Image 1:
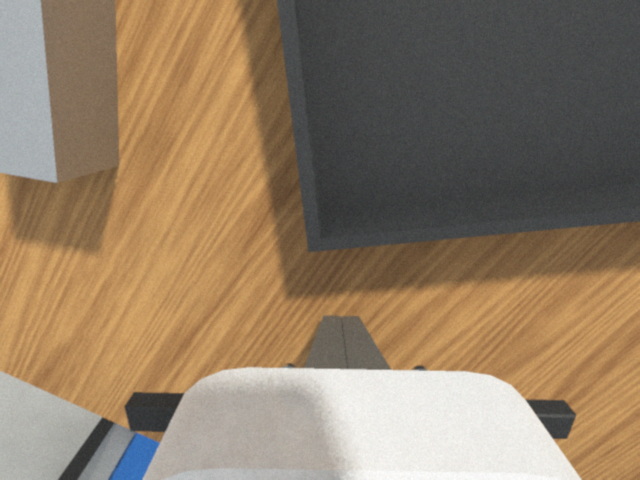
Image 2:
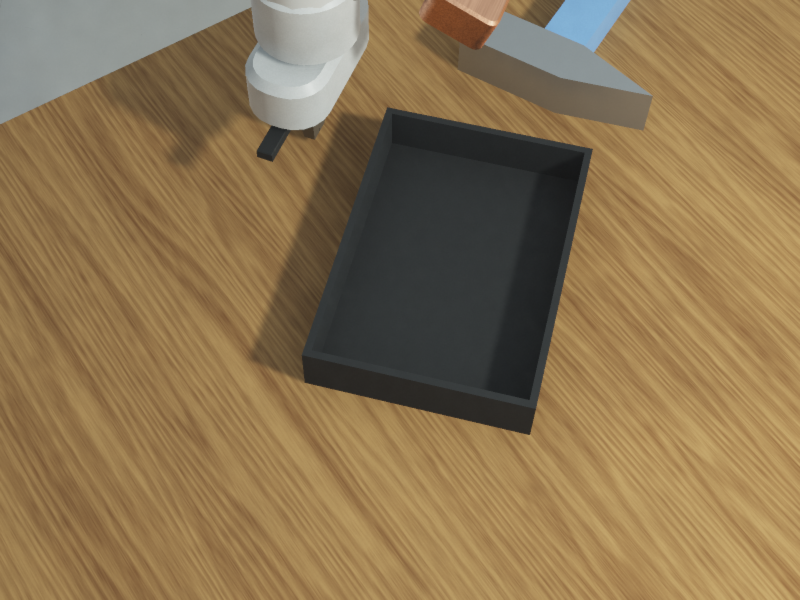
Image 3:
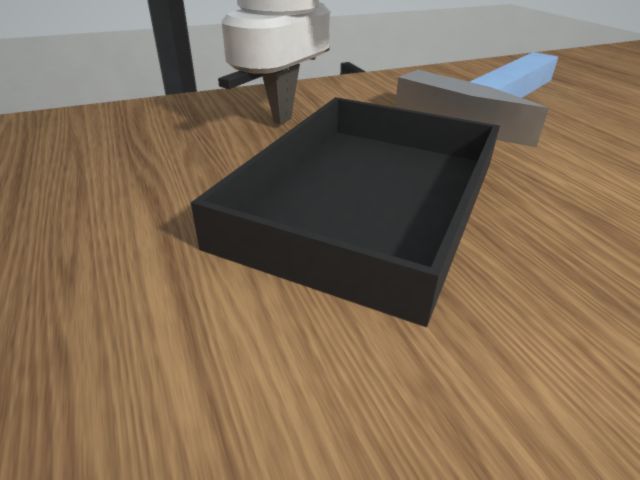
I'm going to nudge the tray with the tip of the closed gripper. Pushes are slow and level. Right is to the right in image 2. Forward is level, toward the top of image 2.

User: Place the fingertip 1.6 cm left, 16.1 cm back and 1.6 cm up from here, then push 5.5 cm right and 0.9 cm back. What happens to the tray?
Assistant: It slides, and turns counterclockwise by about 15° (seen from above).
